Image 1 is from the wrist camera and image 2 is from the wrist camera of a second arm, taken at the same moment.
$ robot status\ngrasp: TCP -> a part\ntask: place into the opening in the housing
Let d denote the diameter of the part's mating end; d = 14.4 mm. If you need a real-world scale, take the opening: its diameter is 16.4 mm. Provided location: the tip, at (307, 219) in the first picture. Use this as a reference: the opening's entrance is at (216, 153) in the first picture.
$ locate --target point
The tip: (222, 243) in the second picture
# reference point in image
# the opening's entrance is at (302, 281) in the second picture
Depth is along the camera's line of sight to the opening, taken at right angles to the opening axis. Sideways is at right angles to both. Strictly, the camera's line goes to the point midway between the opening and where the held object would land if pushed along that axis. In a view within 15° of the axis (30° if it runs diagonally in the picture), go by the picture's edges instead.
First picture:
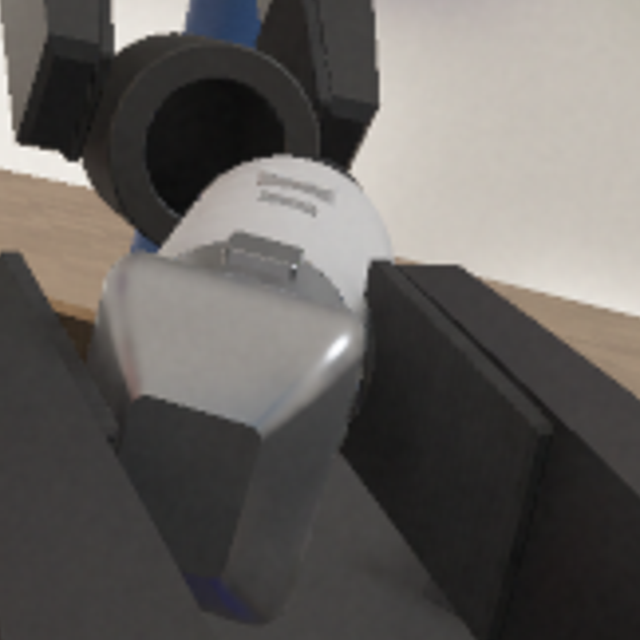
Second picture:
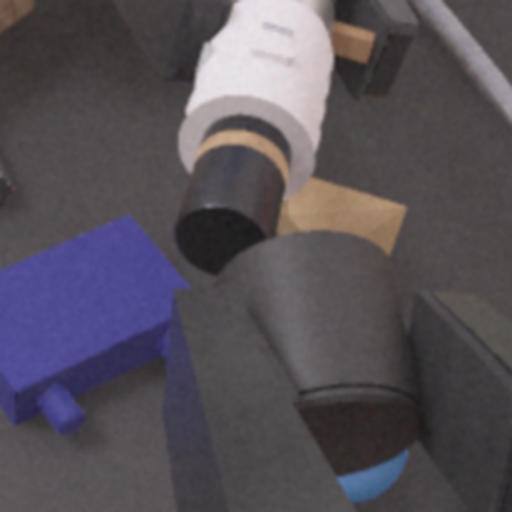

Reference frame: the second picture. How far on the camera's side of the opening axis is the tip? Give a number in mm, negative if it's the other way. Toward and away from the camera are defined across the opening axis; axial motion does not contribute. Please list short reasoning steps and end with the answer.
The second picture: tip at (222, 243), opening at (302, 281)
The first picture: tip at (307, 219), opening at (216, 153)
Let g be the gap along the axis, d the offset away from the second picture's camera, and s the offset to the right in the second picture
s ≈ -10.2 mm
In the second picture it looks 7.3 mm out along the axis: 0.85 g - 0.52 d - 0.02 s = 7.3
In the first picture it looks 2.1 mm across the axis (down is positive): 1.0 d - 0.08 s = 2.1
Solving: g = 9.1 mm, d = 1.3 mm
Answer: -1.3
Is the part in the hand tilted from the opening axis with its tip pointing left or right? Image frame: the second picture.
left
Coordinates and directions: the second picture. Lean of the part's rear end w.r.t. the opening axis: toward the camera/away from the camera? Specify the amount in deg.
away, 15°
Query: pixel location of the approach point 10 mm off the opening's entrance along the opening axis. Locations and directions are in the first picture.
(236, 163)
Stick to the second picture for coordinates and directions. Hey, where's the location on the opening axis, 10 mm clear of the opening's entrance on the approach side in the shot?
(291, 221)
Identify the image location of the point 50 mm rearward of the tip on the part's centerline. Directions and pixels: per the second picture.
(272, 49)
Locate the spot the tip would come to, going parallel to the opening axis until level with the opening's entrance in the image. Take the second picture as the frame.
(230, 298)
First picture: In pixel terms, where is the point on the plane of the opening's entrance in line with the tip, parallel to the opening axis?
(285, 208)
